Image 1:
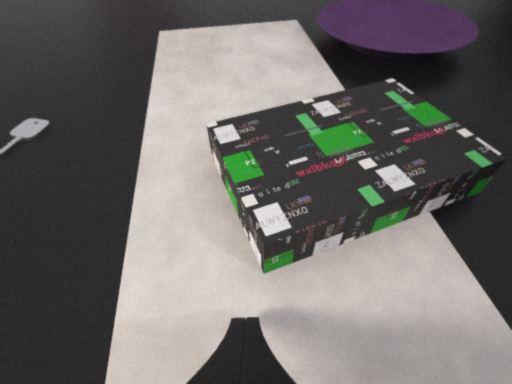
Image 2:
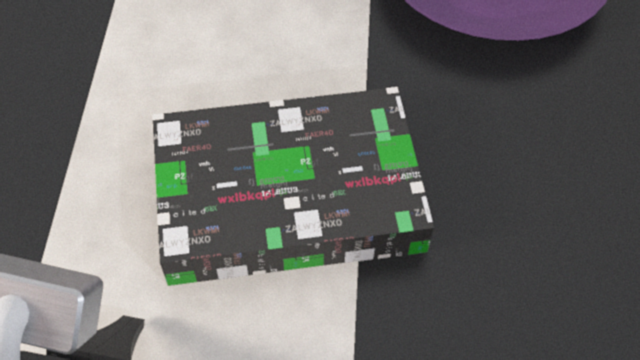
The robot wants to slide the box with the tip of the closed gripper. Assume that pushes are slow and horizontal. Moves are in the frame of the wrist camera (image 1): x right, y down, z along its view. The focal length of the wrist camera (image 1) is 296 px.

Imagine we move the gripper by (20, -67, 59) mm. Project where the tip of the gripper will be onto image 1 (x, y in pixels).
(276, 191)

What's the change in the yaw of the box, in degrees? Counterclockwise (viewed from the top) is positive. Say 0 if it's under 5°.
-14

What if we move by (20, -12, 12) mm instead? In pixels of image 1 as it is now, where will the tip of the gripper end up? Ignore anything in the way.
(282, 290)

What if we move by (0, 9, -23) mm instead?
(243, 365)

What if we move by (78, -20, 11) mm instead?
(388, 276)

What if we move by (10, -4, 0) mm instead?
(265, 312)
